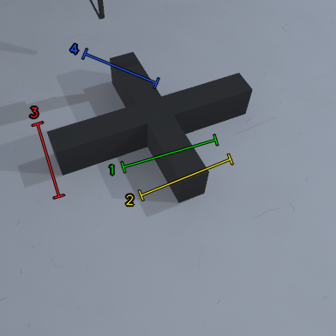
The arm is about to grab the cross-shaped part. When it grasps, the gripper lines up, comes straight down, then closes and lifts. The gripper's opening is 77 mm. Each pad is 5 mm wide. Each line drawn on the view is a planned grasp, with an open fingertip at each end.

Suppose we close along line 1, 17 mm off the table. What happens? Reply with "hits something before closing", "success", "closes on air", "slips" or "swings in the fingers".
success
